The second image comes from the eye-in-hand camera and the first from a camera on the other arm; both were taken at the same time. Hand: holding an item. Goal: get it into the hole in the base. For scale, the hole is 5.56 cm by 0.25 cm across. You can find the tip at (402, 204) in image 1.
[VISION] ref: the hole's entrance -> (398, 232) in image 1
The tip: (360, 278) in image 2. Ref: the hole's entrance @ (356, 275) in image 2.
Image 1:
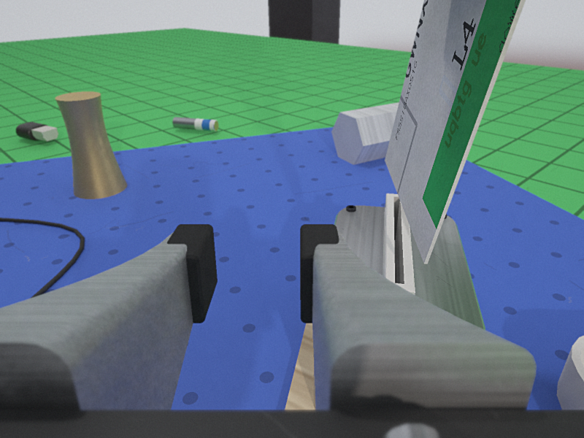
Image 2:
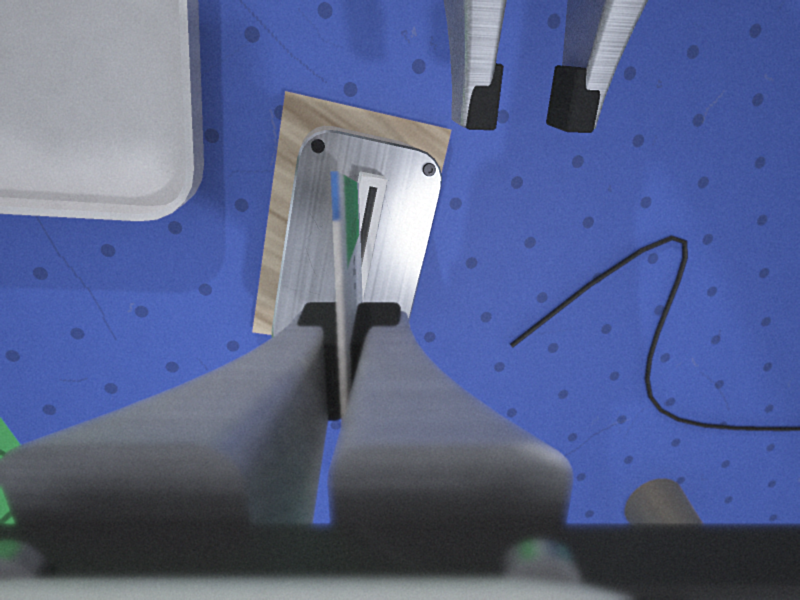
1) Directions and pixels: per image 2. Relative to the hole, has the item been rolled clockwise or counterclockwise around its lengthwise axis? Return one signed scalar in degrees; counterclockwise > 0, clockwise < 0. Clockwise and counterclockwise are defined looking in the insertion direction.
13
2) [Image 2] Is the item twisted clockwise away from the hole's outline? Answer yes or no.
No
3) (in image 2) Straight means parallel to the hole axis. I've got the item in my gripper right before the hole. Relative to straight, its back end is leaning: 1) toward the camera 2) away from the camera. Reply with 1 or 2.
1
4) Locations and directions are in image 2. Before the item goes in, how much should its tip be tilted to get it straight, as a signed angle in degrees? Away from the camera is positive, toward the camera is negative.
-10°
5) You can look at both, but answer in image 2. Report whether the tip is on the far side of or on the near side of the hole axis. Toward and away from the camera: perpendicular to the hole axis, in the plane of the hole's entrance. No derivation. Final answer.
Near side
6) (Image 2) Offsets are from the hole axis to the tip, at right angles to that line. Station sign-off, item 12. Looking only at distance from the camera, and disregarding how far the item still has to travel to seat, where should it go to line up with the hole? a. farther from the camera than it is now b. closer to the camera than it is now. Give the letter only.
a
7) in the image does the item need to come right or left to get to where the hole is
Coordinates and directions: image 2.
left
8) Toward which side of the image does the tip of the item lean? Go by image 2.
Right
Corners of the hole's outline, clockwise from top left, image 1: (393, 196), (400, 197), (404, 284), (395, 283)
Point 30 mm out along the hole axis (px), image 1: (408, 144)
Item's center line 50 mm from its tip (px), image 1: (453, 32)
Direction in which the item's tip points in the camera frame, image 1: [-0.09, 0.79, 0.60]
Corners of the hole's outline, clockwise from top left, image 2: (369, 186), (377, 187), (344, 354), (336, 353)
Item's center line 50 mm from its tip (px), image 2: (353, 319)
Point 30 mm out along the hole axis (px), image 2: (364, 309)
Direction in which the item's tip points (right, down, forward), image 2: [-0.05, -0.20, 0.98]
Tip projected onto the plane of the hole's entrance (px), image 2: (357, 266)
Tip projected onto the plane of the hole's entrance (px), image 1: (398, 237)
